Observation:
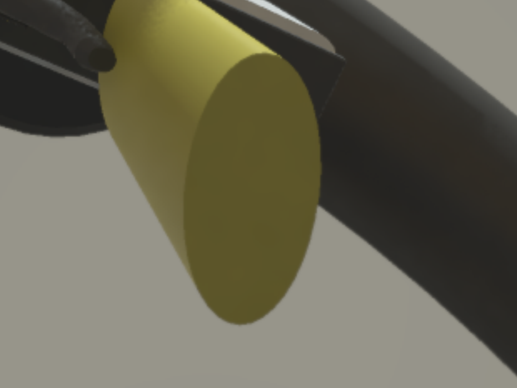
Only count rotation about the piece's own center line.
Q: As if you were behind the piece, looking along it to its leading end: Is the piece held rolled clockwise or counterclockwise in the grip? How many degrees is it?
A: 21 deg clockwise

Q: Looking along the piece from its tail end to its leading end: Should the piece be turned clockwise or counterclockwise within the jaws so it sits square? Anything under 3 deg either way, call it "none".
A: Counterclockwise
